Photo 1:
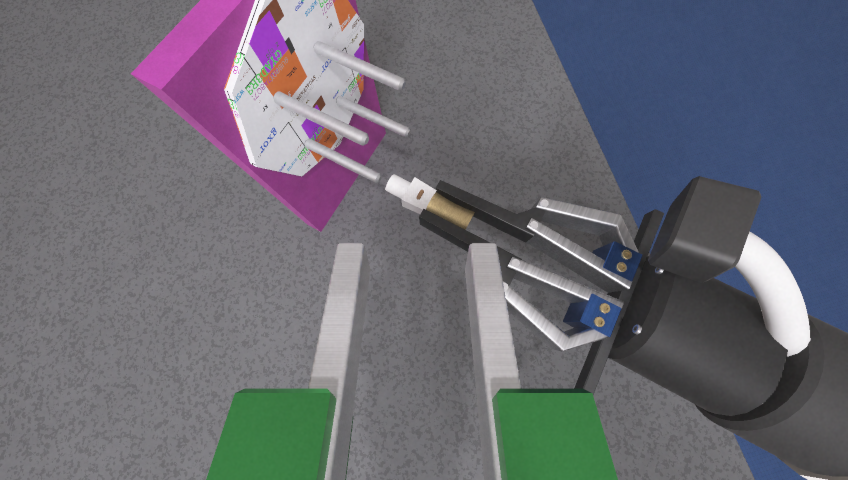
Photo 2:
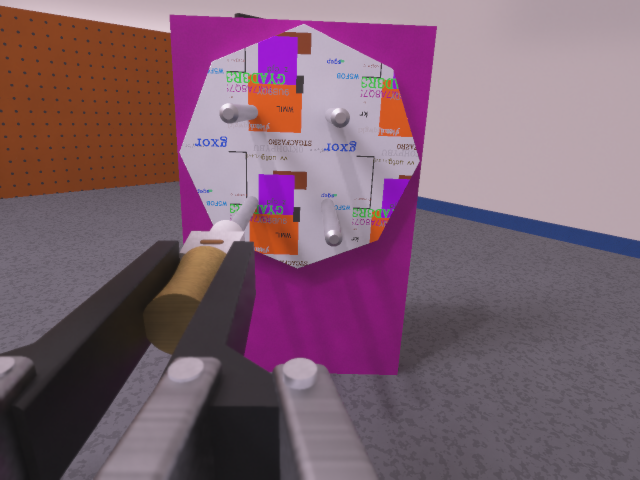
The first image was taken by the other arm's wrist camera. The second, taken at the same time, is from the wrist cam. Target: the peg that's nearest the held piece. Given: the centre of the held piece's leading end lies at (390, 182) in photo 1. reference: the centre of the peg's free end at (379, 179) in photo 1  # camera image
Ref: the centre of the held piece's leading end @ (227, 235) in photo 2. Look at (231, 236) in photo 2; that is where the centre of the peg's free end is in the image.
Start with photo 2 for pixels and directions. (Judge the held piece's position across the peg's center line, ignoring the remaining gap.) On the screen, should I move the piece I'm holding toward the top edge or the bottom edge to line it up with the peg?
bottom

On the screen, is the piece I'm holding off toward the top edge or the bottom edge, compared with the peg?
top

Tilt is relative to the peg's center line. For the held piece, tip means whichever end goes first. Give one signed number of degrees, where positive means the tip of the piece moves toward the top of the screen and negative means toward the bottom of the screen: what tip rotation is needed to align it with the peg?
-3
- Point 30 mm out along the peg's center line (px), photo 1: (420, 199)
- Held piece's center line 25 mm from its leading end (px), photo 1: (424, 200)
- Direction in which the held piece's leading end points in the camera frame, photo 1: [-0.88, -0.47, 0.09]
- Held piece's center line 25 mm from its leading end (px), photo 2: (210, 265)
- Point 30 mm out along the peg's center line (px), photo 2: (212, 266)
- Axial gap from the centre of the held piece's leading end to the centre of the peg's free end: 8 mm
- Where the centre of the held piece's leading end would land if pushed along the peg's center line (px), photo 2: (231, 229)
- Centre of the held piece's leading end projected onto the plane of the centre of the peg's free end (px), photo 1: (379, 177)

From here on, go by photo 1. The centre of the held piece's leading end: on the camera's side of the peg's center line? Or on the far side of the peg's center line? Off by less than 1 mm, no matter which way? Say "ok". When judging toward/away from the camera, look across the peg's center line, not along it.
Camera's side

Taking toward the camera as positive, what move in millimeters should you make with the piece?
-3 mm
